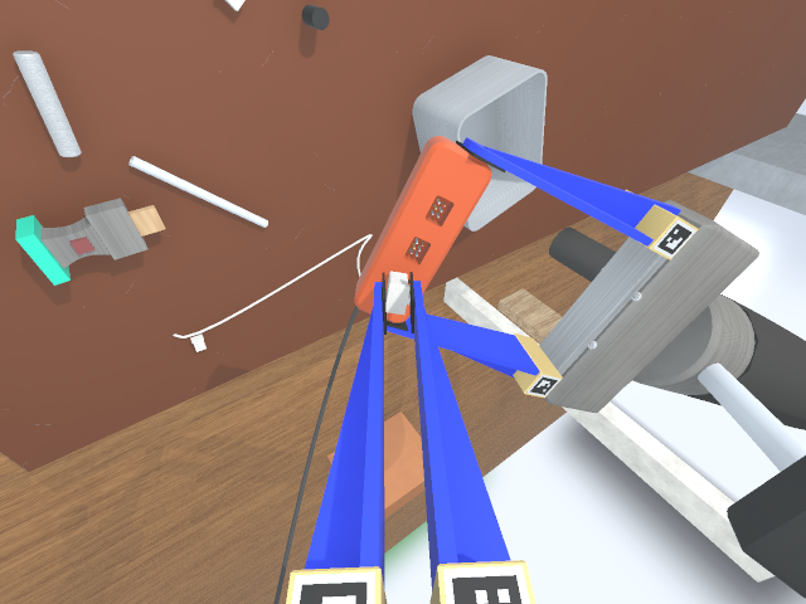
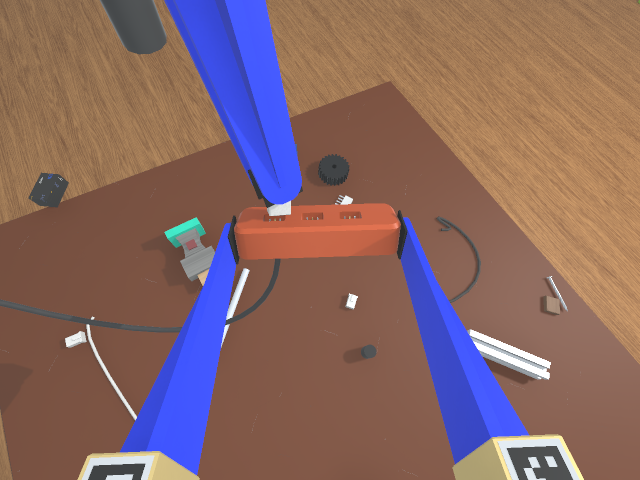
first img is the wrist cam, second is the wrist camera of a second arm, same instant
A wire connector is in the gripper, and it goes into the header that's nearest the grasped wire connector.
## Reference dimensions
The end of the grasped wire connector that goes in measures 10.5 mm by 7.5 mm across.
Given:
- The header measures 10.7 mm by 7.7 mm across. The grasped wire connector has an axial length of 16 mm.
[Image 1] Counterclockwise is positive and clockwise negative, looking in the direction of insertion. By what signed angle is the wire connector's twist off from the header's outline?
+16.1°

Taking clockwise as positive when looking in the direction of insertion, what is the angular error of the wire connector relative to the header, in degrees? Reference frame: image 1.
-16.1°

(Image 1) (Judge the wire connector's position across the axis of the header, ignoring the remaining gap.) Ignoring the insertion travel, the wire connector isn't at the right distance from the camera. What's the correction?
Move it farther from the camera.

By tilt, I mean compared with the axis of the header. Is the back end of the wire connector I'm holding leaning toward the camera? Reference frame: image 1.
Yes.

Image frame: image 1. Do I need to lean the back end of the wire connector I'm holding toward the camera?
No.

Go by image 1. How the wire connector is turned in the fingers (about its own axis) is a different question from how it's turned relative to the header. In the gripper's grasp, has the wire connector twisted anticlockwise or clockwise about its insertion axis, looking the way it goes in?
Clockwise

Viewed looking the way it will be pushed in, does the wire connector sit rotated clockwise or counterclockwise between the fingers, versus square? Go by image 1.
clockwise
